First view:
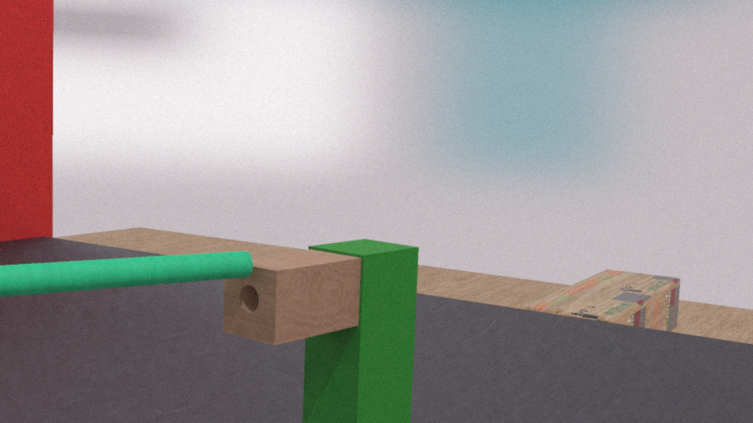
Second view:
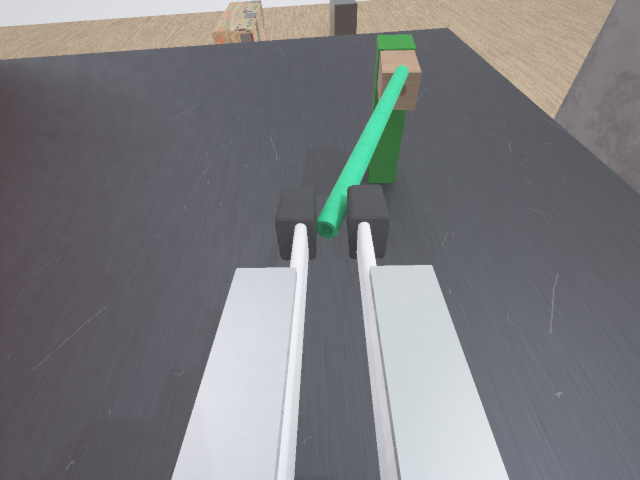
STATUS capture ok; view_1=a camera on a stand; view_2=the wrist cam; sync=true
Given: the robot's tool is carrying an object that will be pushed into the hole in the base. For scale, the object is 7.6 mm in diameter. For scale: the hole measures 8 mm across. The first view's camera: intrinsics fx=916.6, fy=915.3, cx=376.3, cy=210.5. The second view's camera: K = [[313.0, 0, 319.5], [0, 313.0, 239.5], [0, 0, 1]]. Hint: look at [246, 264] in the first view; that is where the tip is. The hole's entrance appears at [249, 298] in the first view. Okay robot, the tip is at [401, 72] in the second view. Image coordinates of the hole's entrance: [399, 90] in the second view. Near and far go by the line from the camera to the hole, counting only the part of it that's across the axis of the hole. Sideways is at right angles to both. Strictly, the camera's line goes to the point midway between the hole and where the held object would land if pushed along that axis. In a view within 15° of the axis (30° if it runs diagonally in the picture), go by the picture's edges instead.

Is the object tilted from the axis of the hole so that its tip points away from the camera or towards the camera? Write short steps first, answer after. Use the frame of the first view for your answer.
If it were straight, the object would be seen about 47° from end-on
It's seen about 62° from end-on
Its tail end leans 62 - 47 = 15° away from the camera, so its tip points towards the camera
So: Towards

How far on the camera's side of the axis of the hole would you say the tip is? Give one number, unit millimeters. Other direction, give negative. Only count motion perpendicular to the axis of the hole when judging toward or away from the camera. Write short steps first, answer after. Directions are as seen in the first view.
The first view: tip at [246, 264], hole at [249, 298]
The second view: tip at [401, 72], hole at [399, 90]
Let g be the gap along the axis, d the offset away from the first view's camera, and s the offset downward in the first view
s ≈ -10.0 mm
In the first view it looks -0.9 mm out along the axis: 0.74 g + 0.68 d + 0.02 s = -0.9
In the second view it looks 2.8 mm across the axis (right is positive): -1.0 d - 0.06 s = 2.8
Solving: g = 1.1 mm, d = -2.2 mm
So: 2.2

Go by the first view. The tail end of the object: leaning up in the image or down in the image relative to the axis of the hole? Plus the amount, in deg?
4 deg up

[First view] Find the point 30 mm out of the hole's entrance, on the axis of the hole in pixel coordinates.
[165, 313]

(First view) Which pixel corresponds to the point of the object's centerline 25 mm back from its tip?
[164, 269]

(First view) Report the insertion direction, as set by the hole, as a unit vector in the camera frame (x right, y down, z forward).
[0.62, -0.06, 0.78]

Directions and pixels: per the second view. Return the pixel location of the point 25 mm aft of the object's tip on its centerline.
[392, 91]

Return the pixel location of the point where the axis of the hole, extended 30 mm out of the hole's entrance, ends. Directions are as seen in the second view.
[404, 114]

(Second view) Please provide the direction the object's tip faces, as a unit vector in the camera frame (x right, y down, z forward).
[0.34, -0.71, 0.62]

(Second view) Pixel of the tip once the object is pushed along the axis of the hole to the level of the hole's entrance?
[401, 71]

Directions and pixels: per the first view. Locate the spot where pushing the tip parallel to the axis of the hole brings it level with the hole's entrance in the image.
[249, 263]
